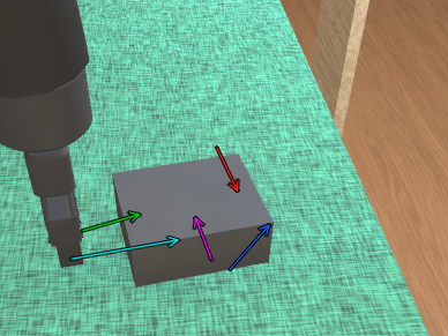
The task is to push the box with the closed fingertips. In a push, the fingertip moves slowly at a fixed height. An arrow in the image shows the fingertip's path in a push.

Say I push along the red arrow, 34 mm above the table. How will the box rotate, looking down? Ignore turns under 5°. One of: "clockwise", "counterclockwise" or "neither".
clockwise
